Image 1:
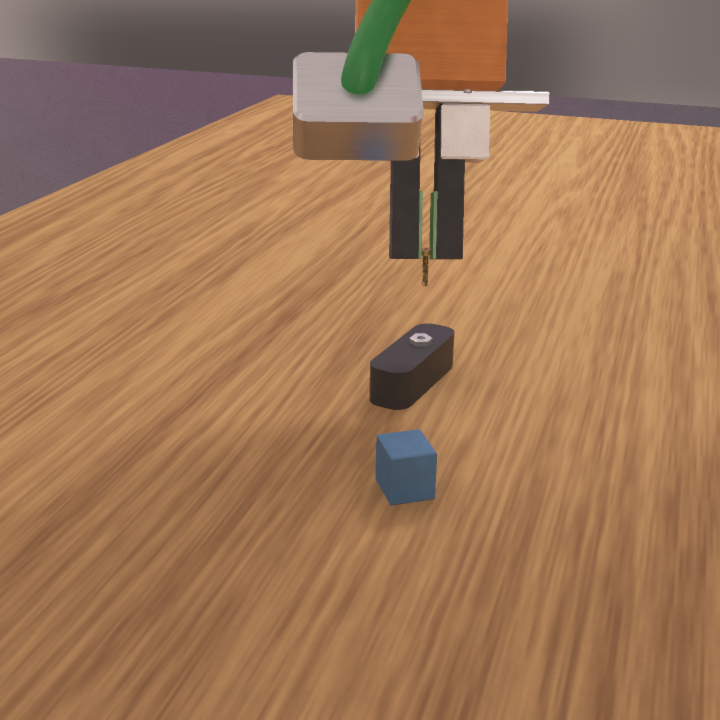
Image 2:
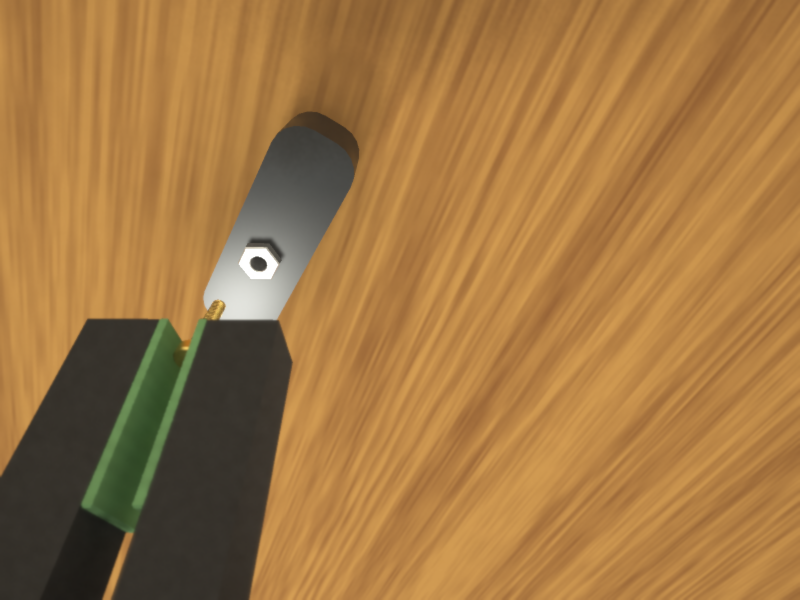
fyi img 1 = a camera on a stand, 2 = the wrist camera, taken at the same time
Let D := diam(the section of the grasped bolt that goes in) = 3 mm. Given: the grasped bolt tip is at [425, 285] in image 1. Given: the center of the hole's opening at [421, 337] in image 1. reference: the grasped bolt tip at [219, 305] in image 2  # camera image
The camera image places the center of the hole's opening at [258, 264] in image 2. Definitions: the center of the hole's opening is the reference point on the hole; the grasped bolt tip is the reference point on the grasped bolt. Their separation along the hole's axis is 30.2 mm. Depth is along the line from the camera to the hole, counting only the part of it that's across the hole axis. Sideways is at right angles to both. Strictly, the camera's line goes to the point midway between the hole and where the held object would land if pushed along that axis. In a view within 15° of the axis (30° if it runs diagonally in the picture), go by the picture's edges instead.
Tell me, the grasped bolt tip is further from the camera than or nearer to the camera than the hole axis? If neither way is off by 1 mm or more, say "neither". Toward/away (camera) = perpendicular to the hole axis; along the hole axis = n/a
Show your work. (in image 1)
Image 1: tip at [425, 285], hole at [421, 337]
Image 2: tip at [219, 305], hole at [258, 264]
Let g be the gap along the axis, d the offset away from image 1's camera, and s the offset to the right in image 1
s ≈ 0.8 mm
In image 1 it looks 25.7 mm out along the axis: 0.92 g + 0.39 d = 25.7
In image 2 it looks 11.8 mm out along the axis: 0.52 g + 0.77 d + 0.37 s = 11.8
Solving: g = 30.3 mm, d = -5.5 mm
Answer: nearer
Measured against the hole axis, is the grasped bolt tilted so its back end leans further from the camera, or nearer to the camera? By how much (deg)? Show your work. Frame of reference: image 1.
If it were straight, the grasped bolt would be seen about 70° from end-on
It's seen about 70° from end-on
Its back end leans 70 - 70 = 0°
Answer: 0°
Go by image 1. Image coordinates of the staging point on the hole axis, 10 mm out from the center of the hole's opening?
[421, 319]
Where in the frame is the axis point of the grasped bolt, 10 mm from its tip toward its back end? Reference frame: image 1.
[425, 266]
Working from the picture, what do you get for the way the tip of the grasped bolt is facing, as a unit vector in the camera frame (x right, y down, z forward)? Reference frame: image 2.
[-0.03, -0.53, 0.85]
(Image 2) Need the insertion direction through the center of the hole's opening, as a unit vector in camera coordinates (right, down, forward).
[-0.01, -0.52, 0.85]
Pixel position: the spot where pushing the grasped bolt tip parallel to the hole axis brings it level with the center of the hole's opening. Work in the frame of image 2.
[254, 246]
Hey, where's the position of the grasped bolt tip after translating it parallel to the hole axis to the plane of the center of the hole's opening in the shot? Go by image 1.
[422, 341]
